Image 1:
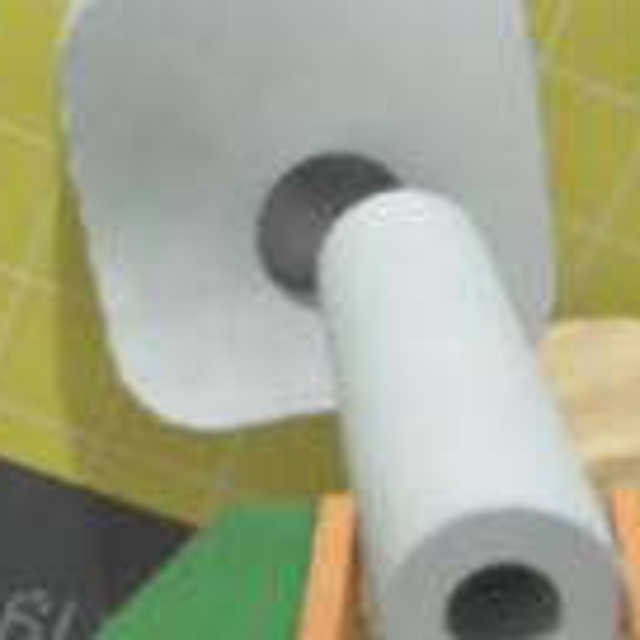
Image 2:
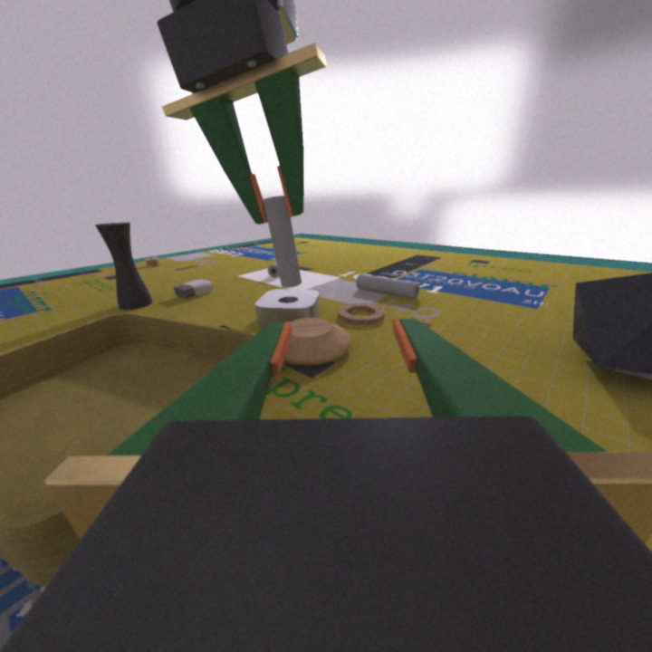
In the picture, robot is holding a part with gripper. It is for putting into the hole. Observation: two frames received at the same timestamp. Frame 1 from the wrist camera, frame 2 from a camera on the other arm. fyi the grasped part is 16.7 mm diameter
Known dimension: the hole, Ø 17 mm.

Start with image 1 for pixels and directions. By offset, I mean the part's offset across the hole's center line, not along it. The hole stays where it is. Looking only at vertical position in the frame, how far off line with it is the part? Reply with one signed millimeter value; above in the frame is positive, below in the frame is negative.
-1.3 mm
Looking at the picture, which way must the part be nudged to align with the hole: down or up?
Up
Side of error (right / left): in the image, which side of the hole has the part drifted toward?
Right
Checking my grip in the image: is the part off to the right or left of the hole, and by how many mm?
Right, 4.5 mm
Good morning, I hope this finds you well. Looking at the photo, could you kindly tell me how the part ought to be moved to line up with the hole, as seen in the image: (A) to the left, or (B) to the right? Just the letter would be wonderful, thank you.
A
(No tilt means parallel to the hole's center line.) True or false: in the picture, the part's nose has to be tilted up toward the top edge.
False
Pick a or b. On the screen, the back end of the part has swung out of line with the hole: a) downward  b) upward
a
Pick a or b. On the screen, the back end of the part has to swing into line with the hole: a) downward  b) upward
b
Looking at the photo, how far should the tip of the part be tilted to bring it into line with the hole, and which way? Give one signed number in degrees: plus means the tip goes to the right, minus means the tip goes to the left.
-3.6°
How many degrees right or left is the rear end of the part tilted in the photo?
3.6° left.
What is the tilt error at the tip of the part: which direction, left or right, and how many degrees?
Right, 3.6°
